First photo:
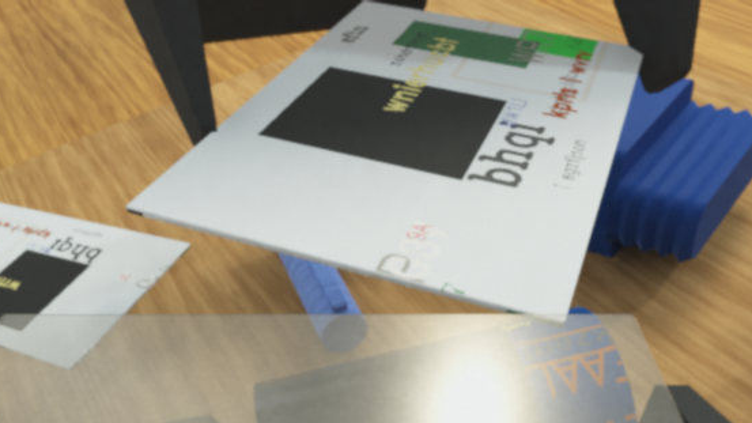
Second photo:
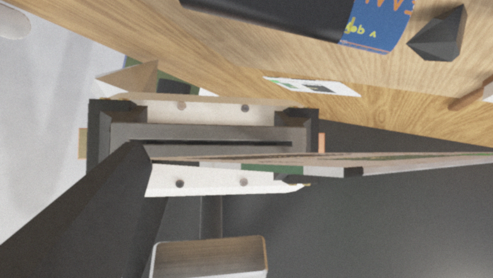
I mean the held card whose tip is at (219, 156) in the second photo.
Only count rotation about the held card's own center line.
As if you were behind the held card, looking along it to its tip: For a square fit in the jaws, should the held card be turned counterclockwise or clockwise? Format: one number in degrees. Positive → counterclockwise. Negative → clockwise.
0
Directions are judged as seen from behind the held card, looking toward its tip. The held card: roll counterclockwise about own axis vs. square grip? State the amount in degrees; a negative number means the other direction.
0
